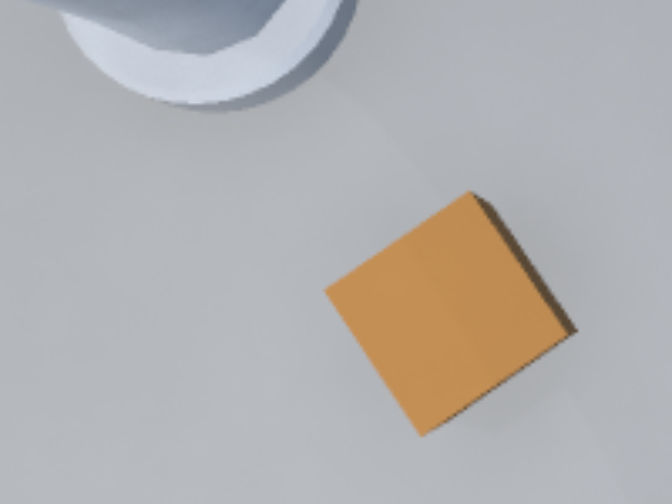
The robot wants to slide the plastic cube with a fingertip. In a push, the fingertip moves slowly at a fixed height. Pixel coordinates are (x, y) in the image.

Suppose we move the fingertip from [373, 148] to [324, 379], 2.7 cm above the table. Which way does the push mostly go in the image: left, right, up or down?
down

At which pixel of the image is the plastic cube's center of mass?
[459, 311]

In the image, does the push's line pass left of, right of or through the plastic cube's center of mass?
Left of it

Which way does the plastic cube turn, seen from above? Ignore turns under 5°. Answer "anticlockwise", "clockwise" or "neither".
anticlockwise
